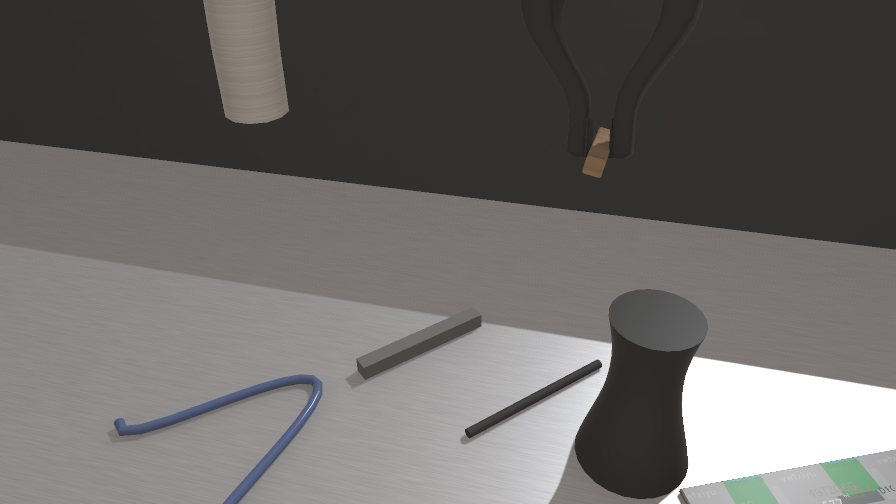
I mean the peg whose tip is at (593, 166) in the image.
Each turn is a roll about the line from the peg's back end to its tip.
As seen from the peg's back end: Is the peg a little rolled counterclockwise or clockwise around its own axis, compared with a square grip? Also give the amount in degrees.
Counterclockwise, 17°
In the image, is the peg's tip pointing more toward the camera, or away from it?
Toward
